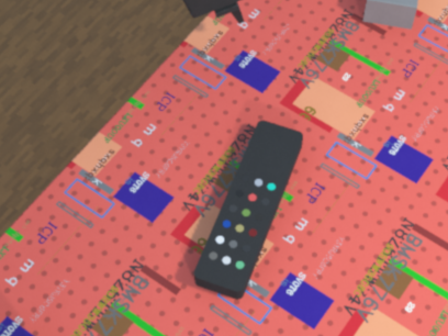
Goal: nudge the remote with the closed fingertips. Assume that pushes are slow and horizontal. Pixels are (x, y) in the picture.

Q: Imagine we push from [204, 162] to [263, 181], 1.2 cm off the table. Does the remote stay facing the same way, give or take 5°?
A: No
